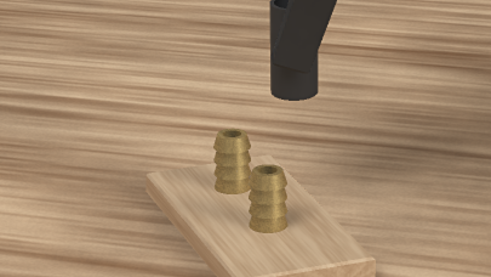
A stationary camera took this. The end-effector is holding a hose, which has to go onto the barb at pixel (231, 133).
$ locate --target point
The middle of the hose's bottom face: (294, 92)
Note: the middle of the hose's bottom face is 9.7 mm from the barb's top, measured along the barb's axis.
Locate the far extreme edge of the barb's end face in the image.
(232, 128)
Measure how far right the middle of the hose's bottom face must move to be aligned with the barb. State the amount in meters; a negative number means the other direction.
-0.0169
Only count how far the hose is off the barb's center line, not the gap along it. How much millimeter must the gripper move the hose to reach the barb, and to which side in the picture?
16.9 mm to the left
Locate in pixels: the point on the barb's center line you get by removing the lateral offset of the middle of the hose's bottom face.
(231, 100)
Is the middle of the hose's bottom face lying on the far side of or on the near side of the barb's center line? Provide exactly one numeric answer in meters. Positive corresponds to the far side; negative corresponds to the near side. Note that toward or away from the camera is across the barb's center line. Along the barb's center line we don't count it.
0.0048
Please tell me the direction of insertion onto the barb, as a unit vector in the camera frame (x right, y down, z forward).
[0.03, 0.92, 0.40]
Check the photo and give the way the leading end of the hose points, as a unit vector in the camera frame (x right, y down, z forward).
[0.03, 0.92, 0.40]
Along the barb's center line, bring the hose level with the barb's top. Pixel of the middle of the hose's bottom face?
(294, 126)
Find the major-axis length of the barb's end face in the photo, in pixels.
29 px
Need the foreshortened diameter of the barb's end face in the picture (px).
11 px
